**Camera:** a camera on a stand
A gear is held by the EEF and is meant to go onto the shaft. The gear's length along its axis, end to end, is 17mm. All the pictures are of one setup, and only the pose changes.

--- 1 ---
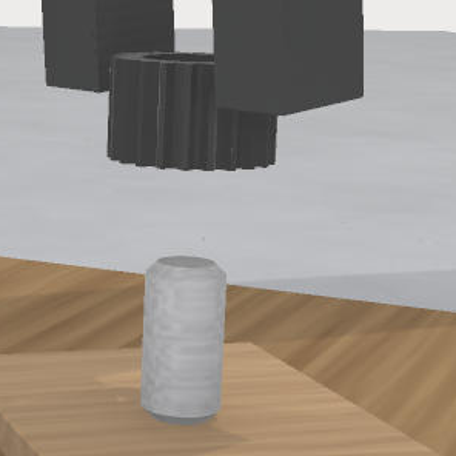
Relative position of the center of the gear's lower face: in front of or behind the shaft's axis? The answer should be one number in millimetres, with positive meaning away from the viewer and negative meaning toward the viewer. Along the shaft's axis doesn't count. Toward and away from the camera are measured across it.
0

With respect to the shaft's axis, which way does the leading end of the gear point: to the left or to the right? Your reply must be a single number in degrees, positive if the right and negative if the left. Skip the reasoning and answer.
0.0

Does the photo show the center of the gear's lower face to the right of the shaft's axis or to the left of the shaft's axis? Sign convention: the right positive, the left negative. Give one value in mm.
0
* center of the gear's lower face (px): [190, 159]
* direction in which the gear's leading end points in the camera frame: [-0.01, 0.99, 0.16]

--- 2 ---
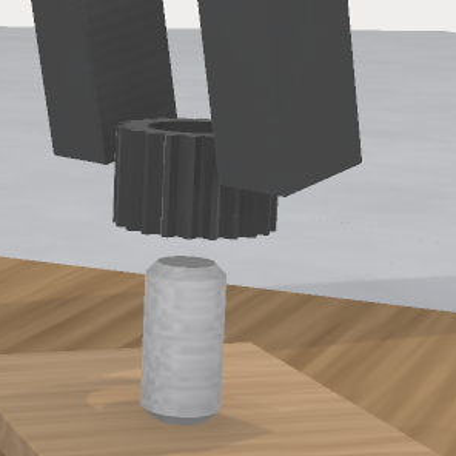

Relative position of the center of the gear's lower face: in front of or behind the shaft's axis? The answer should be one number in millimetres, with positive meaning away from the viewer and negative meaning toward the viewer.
6

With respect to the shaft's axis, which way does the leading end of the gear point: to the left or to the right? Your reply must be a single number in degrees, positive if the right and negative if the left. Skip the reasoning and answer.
-0.2

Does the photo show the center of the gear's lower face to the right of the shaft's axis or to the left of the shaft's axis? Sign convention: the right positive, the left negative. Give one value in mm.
1
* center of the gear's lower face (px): [194, 224]
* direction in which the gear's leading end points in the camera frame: [-0.02, 0.99, 0.17]

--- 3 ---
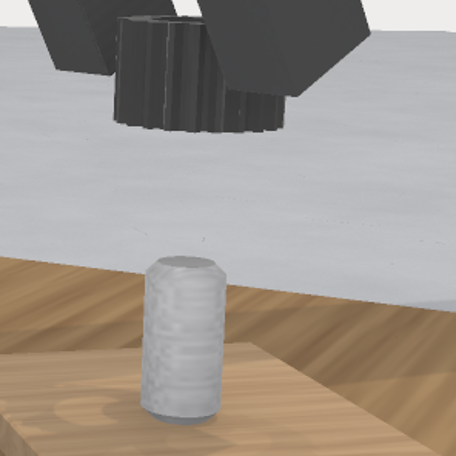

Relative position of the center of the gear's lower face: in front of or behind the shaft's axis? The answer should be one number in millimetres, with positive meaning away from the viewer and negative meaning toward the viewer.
-2

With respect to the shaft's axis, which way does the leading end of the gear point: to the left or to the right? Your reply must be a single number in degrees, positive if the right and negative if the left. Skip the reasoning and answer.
-0.5

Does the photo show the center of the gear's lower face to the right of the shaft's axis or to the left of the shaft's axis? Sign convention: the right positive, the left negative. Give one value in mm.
1
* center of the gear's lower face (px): [197, 122]
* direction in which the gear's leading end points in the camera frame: [-0.02, 0.99, 0.17]

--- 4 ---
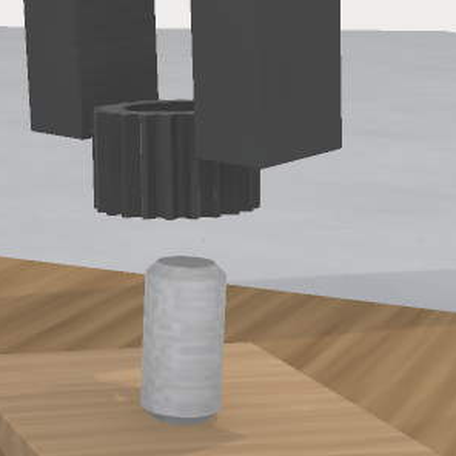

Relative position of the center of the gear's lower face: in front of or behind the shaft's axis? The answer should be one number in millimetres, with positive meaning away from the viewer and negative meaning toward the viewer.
2

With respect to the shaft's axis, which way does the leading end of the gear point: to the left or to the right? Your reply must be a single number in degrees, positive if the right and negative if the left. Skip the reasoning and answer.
3.3

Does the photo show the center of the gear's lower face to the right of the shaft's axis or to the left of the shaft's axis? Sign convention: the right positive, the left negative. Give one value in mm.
-2
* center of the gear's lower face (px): [176, 206]
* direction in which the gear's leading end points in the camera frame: [0.04, 0.99, 0.15]

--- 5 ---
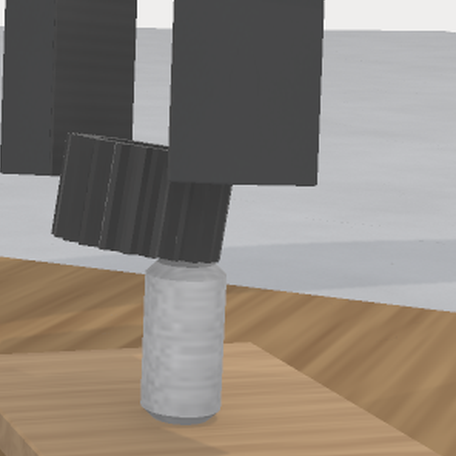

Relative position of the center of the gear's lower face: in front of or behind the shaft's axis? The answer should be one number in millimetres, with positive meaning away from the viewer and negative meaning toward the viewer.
-8

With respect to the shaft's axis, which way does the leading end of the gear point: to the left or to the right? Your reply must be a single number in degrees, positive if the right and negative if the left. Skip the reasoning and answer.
-7.1

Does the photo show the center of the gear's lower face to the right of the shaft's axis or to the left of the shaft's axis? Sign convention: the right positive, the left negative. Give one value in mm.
-9
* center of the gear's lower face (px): [134, 247]
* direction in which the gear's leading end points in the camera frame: [-0.15, 0.99, 0.09]

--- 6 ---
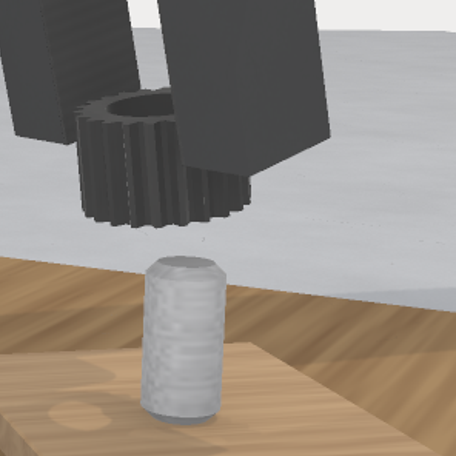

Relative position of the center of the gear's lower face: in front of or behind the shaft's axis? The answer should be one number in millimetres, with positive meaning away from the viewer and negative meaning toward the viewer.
-4

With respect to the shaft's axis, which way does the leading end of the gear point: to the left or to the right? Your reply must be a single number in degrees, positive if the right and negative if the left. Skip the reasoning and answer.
6.1

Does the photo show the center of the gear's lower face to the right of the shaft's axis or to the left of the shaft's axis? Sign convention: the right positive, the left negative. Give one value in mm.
-4
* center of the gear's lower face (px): [166, 204]
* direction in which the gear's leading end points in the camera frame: [0.11, 0.96, 0.25]

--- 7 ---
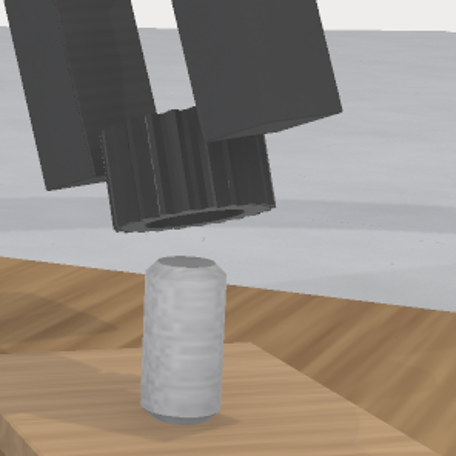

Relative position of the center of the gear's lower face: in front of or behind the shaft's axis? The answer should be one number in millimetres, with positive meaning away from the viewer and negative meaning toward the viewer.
5

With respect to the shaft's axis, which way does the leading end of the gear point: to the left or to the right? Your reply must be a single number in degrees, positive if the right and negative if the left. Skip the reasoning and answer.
10.9

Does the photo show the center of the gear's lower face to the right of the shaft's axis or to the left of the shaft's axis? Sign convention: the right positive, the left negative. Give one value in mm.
1
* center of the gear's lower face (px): [194, 218]
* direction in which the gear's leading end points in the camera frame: [0.13, 0.98, -0.14]

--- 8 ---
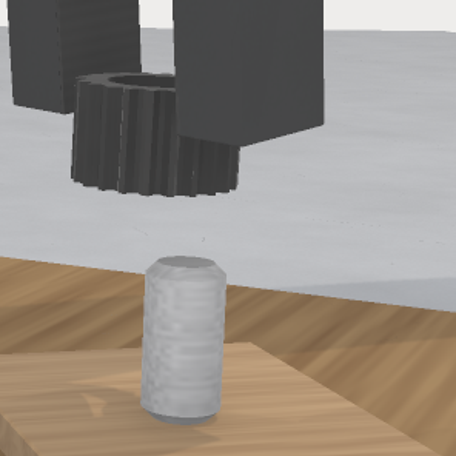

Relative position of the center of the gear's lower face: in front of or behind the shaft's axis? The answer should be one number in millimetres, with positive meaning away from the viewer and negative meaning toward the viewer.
0

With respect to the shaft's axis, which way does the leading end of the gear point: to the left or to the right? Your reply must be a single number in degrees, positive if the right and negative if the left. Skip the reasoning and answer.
-1.2

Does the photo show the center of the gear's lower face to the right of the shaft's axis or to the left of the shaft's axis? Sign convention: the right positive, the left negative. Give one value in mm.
-6
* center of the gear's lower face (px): [153, 181]
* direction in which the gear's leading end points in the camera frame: [-0.03, 0.98, 0.19]
